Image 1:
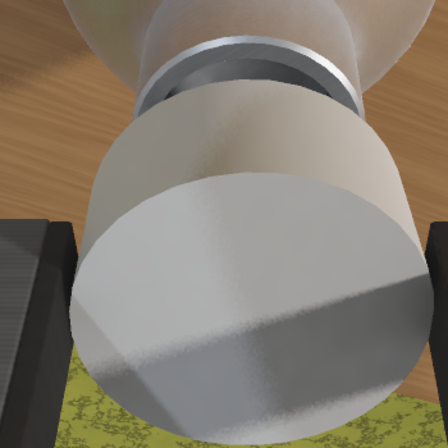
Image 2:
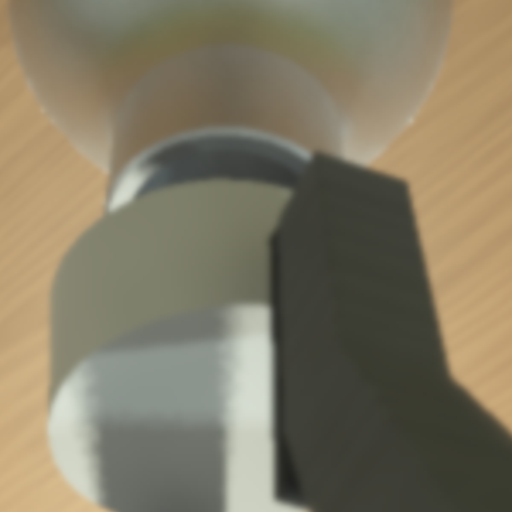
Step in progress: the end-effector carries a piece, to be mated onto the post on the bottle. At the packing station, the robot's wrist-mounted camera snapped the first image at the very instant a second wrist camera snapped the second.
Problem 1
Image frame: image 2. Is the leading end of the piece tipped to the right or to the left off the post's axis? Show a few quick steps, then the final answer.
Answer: Leading end at x=213, y=301
10 mm back along its center line: x=220, y=370
If it were straight, that would be at x=211, y=366
The difference has a component of 9.9 px to the right
At about 9.7 px/mm, that's 9.9 / 9.7 = 1.0 mm
Its tail end leans asin(1.0 / 10) = 6° that way, so its leading end points to the left
Final answer: Left
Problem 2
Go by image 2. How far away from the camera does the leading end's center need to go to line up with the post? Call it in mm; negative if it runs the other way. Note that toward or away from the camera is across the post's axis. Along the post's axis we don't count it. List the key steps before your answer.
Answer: Image 2: leading end at x=213, y=301, post at x=226, y=232
Image 1: leading end at x=247, y=220, post at x=248, y=142
Let g be the gap along the axis, d the offset away from image 2's camera, and s the offset to the right in image 2
s ≈ -1.3 mm
In image 2 it looks 7.5 mm out along the axis: 0.63 g + 0.78 d + 0.01 s = 7.5
In image 1 it looks 8.8 mm out along the axis: 0.61 g - 0.28 d - 0.75 s = 8.8
Solving: g = 12.6 mm, d = -0.5 mm
Final answer: 0.5
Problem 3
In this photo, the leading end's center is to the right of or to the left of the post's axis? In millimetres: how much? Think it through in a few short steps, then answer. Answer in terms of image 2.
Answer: Leading end at x=213, y=301, post at x=226, y=232
Gap along the axis ≈ 12.6 mm
Pushed straight on, it lands at x=215, y=228
Its miss has a component of 11.1 px to the left
Scale that way ≈ 8.64 px/mm
Offset = 11.1 / 8.64 = 1.3 mm
Final answer: Left, 1.3 mm
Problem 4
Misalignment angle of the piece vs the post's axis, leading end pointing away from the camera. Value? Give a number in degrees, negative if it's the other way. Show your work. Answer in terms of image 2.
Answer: If it were straight, the piece would be seen about 42° from end-on
It's seen about 46° from end-on
Its tail end leans 46 - 42 = 4° further from the camera, so its leading end points nearer to the camera
Final answer: -4
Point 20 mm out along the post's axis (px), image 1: x=248, y=257
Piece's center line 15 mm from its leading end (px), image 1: x=251, y=307
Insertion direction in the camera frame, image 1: [0.00, -0.71, 0.71]
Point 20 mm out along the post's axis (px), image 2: x=223, y=352
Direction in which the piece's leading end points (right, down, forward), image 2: [-0.09, -0.70, 0.71]
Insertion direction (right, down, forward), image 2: [0.01, -0.65, 0.76]
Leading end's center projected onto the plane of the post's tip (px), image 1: x=247, y=151
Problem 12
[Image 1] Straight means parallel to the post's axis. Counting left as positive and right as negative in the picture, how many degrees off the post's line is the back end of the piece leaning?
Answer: -2°
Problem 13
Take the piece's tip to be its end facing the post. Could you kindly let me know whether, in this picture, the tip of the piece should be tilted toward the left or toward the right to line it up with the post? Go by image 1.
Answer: The tip should be tilted toward the right.
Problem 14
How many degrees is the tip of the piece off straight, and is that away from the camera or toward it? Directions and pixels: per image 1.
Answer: 7°, away from the camera
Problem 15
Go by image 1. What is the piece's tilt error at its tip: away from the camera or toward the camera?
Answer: The tip is off by 7° away from the camera.
